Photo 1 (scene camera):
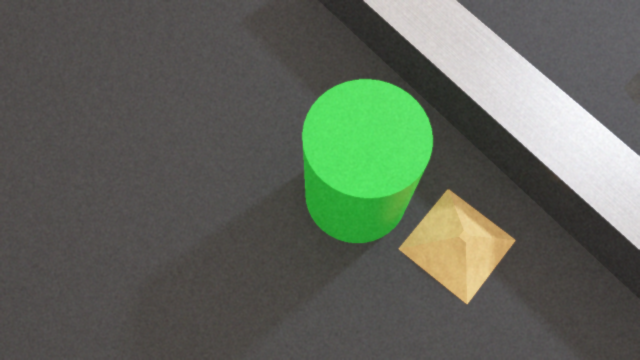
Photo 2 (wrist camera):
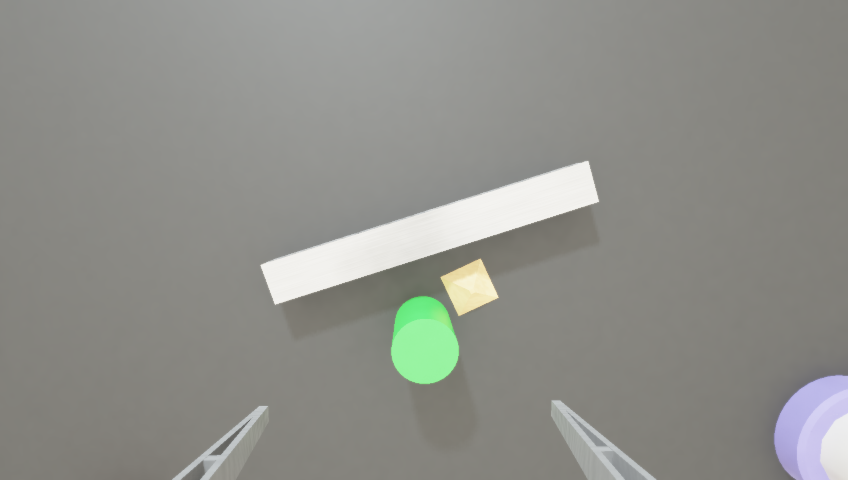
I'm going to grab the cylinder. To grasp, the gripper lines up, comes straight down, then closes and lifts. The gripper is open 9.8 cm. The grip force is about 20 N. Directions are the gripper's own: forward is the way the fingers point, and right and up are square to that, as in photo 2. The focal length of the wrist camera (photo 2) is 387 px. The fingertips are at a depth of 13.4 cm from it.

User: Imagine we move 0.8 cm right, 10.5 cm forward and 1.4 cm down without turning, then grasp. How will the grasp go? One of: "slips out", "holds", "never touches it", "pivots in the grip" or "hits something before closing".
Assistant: holds

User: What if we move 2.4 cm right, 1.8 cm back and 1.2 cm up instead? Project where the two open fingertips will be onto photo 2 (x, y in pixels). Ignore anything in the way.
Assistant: (326, 407) and (650, 400)

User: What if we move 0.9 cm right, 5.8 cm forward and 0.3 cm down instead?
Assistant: (330, 354) and (527, 351)

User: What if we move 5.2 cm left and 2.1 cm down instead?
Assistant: (116, 474) and (402, 468)
